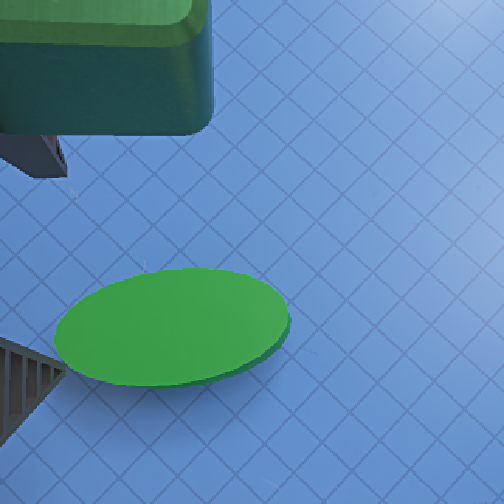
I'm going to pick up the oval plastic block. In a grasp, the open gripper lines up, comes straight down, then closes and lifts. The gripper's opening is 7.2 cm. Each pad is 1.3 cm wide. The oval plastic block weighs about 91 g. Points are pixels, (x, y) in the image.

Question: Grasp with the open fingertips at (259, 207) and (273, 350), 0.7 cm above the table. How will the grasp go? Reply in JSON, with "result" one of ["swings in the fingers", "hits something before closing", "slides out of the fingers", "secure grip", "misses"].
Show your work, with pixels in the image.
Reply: Way in: a finger hits the oval plastic block at (256, 347).
Answer: {"result": "hits something before closing"}
